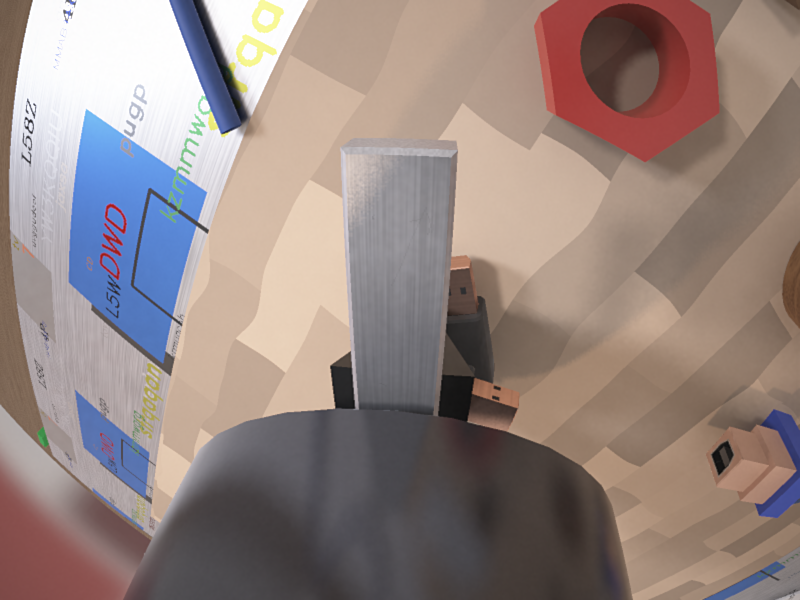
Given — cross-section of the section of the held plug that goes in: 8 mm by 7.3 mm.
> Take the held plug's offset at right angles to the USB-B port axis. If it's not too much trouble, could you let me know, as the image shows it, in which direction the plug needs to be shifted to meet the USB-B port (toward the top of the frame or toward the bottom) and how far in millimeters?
Toward the top of the frame, 3 mm
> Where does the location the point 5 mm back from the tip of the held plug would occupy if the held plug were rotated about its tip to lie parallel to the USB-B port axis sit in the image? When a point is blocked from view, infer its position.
(493, 405)
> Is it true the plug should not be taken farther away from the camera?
No
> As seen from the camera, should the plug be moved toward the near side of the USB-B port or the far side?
far
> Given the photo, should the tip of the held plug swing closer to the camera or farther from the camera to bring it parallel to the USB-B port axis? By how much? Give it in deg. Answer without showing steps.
2° farther
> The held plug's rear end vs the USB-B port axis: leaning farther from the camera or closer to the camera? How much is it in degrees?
2° farther
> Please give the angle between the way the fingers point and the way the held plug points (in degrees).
99
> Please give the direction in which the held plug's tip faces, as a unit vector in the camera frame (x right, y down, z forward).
[0.94, 0.31, -0.12]
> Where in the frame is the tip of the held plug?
(513, 411)
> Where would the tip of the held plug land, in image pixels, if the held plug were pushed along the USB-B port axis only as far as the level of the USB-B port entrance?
(726, 466)
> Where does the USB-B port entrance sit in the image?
(722, 456)
